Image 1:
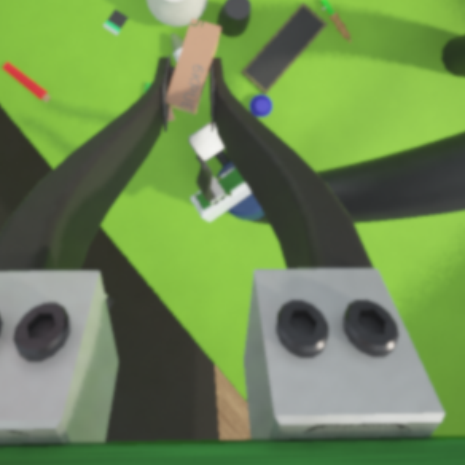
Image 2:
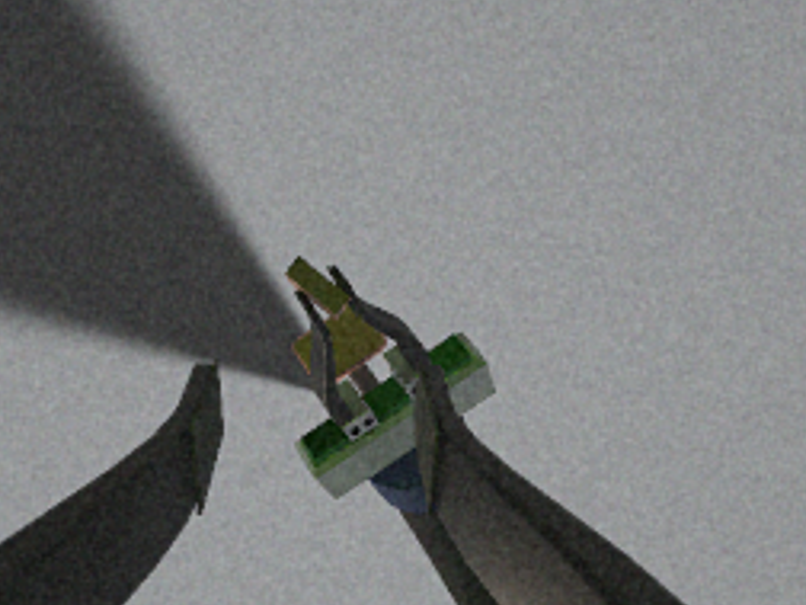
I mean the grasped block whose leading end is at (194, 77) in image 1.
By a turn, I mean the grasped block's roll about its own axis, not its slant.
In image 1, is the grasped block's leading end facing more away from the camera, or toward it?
away

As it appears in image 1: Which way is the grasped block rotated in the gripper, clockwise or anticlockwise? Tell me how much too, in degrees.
clockwise, 17 deg
